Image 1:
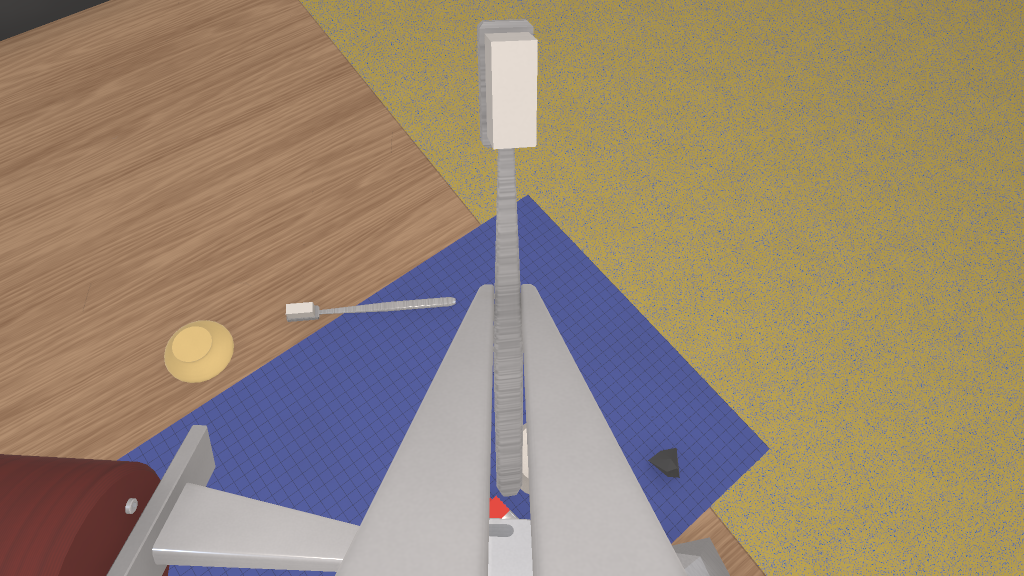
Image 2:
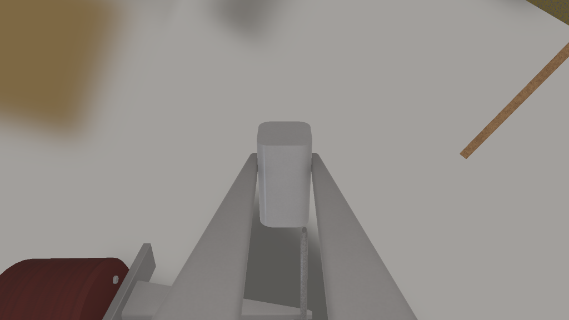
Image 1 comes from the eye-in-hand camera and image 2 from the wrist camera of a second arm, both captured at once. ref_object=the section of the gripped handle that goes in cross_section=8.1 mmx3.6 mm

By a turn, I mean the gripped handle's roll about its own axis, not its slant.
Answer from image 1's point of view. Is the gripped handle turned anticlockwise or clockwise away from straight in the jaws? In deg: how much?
anticlockwise, 9°

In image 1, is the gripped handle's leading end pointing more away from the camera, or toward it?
away

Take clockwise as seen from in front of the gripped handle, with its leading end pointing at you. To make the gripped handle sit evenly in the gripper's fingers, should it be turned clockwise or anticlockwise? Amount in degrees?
anticlockwise, 9°

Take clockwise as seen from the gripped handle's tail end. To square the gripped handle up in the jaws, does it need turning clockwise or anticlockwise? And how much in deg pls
clockwise, 9°
